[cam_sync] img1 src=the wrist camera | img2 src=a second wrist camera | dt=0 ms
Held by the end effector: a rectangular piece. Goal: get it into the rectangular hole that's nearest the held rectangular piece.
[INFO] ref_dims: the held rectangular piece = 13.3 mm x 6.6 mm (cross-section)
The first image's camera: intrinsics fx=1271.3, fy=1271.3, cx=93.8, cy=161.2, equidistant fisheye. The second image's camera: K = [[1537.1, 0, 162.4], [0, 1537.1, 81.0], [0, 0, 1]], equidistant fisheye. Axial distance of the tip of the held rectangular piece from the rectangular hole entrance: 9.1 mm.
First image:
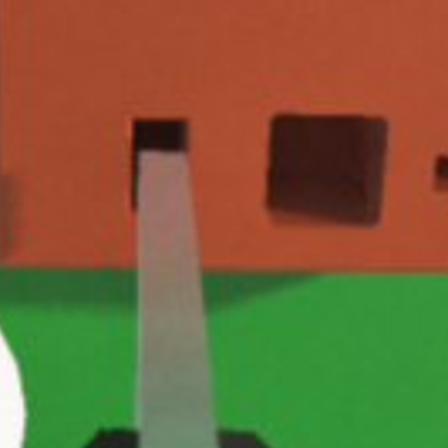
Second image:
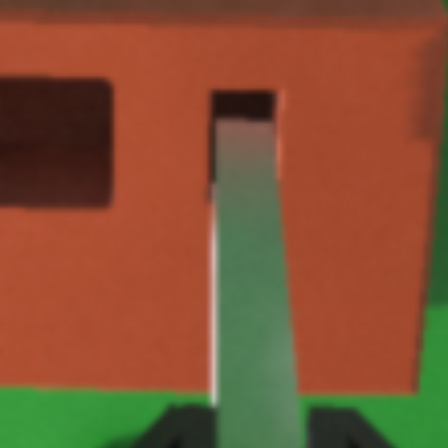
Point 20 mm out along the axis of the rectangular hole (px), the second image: (247, 214)
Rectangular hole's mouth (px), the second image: (244, 148)
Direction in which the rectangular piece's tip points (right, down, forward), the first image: [0.03, -0.33, 0.94]
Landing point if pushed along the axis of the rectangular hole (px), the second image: (241, 142)
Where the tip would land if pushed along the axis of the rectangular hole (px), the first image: (160, 173)
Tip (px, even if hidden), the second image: (242, 170)
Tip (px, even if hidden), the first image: (161, 194)
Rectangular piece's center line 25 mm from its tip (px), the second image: (246, 263)
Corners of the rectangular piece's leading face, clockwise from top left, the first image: (144, 155), (180, 156), (177, 233), (142, 232)
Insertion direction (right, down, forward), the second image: [0.03, -0.33, 0.94]
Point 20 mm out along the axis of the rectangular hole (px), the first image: (160, 218)
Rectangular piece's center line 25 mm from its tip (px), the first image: (165, 266)
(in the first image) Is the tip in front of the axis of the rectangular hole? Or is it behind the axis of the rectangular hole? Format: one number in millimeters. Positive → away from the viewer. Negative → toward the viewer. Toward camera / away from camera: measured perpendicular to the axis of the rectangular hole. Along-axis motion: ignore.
+1
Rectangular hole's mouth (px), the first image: (158, 168)
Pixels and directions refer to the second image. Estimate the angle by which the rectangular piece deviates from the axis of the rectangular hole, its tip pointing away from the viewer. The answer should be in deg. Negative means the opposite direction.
0
